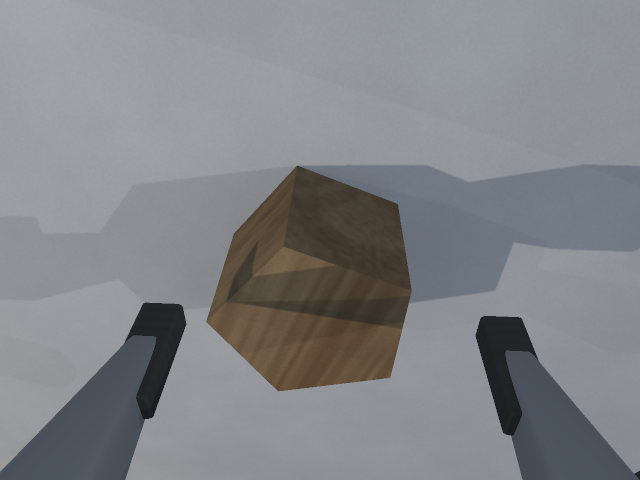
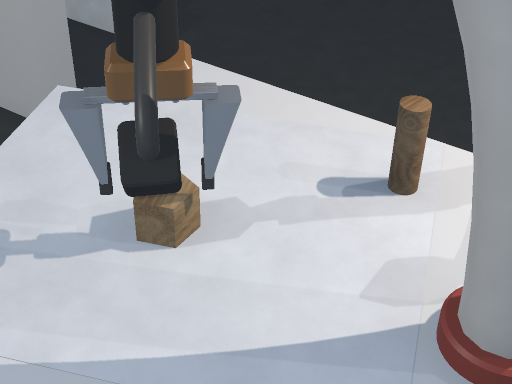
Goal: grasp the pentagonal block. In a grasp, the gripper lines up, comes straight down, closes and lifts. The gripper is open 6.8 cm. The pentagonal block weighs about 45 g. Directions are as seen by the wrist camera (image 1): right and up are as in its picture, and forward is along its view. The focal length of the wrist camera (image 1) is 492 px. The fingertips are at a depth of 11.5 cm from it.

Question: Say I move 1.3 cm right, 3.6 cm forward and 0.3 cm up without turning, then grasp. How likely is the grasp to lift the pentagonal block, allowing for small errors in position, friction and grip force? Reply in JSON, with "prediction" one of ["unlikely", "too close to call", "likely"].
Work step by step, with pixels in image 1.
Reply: Open fingertips: (258, 286) and (481, 295)
Their height above the table: 1.7 cm
Way in: a finger hits the pentagonal block at (243, 350).
Answer: {"prediction": "unlikely"}

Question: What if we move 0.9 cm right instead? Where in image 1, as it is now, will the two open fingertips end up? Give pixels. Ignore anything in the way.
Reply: (224, 314) and (516, 325)

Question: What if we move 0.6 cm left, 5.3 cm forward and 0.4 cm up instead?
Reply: (209, 279) and (409, 287)
